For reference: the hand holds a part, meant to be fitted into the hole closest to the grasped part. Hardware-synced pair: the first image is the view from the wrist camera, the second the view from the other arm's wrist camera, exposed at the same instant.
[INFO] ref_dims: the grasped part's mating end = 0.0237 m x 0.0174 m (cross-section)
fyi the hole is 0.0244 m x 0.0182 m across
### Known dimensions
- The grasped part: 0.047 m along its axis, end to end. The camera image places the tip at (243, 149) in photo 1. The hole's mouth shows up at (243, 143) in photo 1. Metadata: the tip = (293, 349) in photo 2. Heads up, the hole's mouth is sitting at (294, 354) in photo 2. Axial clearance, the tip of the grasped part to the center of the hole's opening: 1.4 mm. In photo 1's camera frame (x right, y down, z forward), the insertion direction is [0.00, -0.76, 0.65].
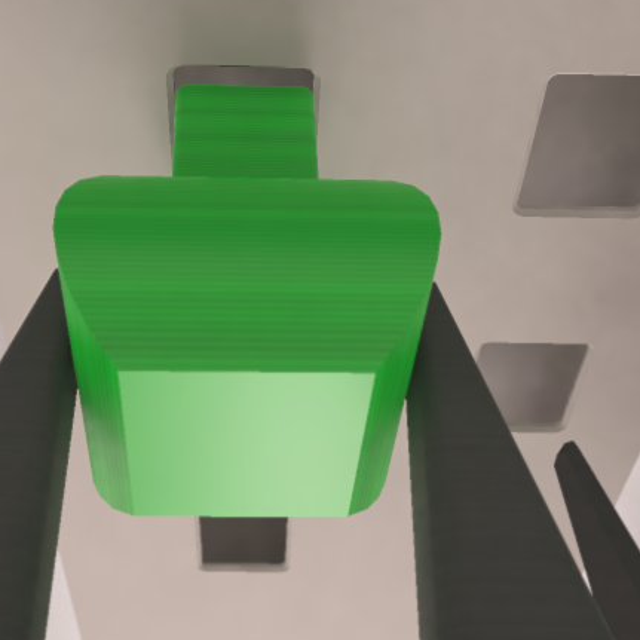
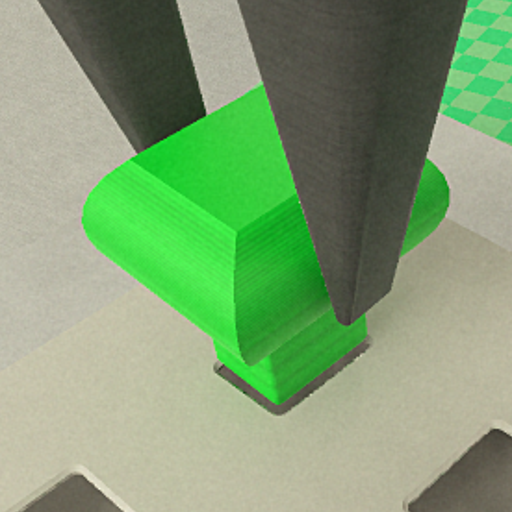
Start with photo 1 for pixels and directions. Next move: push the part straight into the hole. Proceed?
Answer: Yes. It's lined up and straight, so slide it straight in.
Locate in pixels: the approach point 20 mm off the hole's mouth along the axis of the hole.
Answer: (239, 251)
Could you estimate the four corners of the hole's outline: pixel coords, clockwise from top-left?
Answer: (172, 69), (314, 72), (306, 208), (180, 206)
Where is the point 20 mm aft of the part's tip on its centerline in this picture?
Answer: (243, 262)
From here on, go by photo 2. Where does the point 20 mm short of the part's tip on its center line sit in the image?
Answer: (280, 273)
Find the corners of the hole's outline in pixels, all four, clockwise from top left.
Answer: (214, 367), (307, 300), (372, 342), (279, 414)
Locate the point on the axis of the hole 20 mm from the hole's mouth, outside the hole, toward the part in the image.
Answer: (282, 276)
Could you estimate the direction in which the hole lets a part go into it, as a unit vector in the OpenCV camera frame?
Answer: [0.01, 0.70, 0.72]
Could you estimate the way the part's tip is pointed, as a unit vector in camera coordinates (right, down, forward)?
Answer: [0.02, 0.67, 0.74]
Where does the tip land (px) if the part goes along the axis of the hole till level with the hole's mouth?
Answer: (294, 354)
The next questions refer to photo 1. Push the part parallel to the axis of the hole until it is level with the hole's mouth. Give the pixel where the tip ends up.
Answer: (243, 143)
